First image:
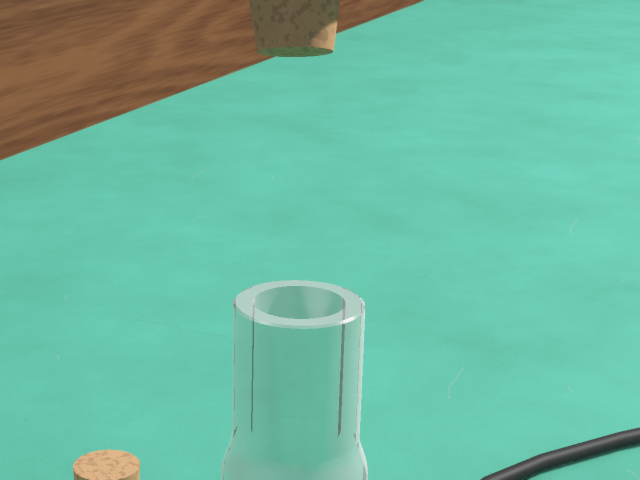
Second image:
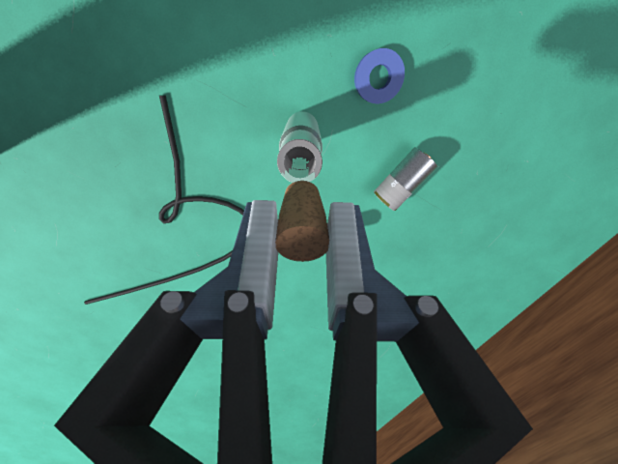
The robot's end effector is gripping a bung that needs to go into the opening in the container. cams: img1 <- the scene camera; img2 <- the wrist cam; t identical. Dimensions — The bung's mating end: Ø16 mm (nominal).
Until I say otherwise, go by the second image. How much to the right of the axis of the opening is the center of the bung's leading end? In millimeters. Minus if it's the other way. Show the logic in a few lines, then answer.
Tip at (302, 194), opening at (299, 162)
Gap along the axis ≈ 44.0 mm
Pushed straight in, it lands at (303, 161)
Its miss has a component of 3.5 px right
Scale that way ≈ 1.97 px/mm
Offset = 3.5 / 1.97 = 1.8 mm
Answer: 1.8
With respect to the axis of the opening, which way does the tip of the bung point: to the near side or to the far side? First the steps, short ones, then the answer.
Tip at (302, 194)
20 mm back along its center line: (302, 234)
If it were straight, that would be at (301, 218)
The difference has a component of 17.1 px to the far side
At about 2.82 px/mm, that's 17.1 / 2.82 = 6.1 mm
Its tail end leans asin(6.1 / 20) = 18° that way, so its tip points to the near side
Answer: Near side
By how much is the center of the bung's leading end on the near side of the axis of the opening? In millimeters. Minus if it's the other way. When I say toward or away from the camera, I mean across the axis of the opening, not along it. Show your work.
The second image: tip at (302, 194), opening at (299, 162)
The first image: tip at (295, 52), opening at (299, 301)
Let g be the gap along the axis, d the offset away from the second image's camera, and s the offset to the right in the second image
s ≈ 1.8 mm
In the second image it looks 11.2 mm out along the axis: 0.27 g + 0.96 d - 0.02 s = 11.2
In the first image it looks 40.9 mm out along the axis: 0.93 g + 0.36 d - 0.01 s = 40.9
Solving: g = 44.3 mm, d = -0.8 mm
Answer: 0.8
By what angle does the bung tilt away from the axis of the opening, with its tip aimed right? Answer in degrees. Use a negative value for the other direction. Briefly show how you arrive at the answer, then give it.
Tip at (302, 194)
20 mm back along its center line: (302, 234)
If it were straight, that would be at (301, 218)
The difference has a component of 2.3 px right
At about 3.2 px/mm, that's 2.3 / 3.2 = 0.7 mm
Its tail end leans asin(0.7 / 20) = 2° that way, so its tip points left
Answer: -2
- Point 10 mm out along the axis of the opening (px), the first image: (300, 247)
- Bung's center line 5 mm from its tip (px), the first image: (295, 21)
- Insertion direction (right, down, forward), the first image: [-0.03, 0.95, 0.31]
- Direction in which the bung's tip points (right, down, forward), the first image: [0.01, 1.00, 0.01]
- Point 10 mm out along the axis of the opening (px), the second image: (299, 168)
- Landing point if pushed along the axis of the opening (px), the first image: (289, 302)
